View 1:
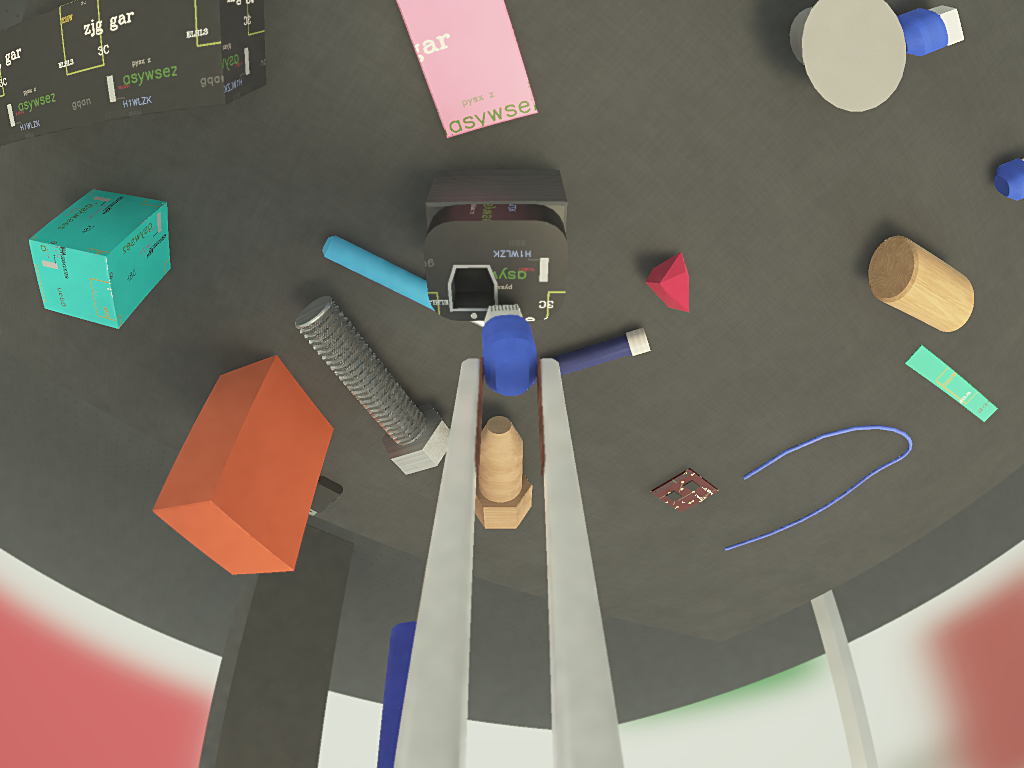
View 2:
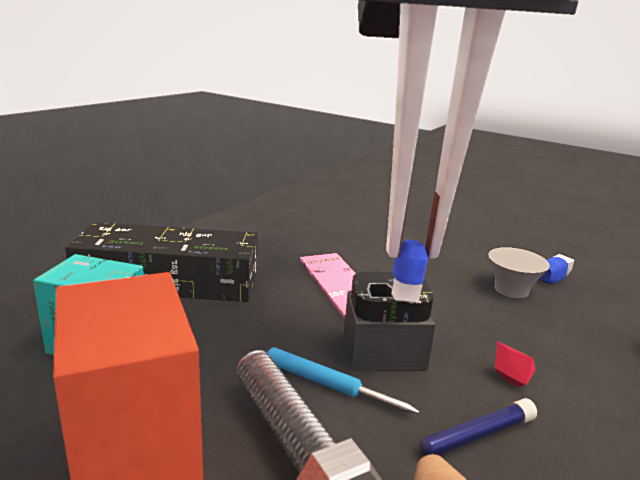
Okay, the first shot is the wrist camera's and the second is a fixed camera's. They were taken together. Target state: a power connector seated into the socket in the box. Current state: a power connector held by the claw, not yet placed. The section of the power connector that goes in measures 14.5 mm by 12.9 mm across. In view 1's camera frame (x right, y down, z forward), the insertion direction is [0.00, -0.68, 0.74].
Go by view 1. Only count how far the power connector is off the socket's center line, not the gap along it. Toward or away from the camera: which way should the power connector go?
Toward the camera

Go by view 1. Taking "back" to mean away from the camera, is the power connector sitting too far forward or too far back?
too far back

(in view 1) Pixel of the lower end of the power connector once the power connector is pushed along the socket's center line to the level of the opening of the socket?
x=504, y=318

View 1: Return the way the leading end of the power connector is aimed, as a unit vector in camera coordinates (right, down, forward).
[-0.09, -0.59, 0.81]

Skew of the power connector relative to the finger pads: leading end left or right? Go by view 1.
Left

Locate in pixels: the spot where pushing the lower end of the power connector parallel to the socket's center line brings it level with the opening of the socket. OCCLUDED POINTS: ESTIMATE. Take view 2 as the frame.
x=402, y=301

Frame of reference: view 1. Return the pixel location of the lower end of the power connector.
x=503, y=324

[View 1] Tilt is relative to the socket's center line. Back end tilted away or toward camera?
toward

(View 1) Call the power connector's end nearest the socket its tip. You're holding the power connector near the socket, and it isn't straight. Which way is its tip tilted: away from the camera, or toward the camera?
away

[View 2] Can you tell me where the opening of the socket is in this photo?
x=381, y=290

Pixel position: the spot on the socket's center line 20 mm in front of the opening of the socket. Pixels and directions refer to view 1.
x=468, y=325

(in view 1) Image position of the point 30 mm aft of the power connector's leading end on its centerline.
x=512, y=378

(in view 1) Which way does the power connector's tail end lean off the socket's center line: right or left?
Right

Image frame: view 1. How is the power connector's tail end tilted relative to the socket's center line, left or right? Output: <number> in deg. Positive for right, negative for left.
+5

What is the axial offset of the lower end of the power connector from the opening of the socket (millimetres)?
3 mm

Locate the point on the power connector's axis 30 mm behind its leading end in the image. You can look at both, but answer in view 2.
x=414, y=243

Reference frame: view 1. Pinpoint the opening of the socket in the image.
x=472, y=288

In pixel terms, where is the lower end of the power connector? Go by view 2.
x=403, y=296

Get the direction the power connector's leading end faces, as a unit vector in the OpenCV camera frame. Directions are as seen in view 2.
[-0.14, 0.95, 0.28]

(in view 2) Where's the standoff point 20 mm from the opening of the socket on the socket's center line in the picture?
x=385, y=258

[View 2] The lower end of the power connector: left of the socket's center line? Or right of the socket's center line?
Right

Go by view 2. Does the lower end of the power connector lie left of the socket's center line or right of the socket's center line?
Right

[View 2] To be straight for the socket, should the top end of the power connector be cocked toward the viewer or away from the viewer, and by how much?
Toward the viewer, 8°
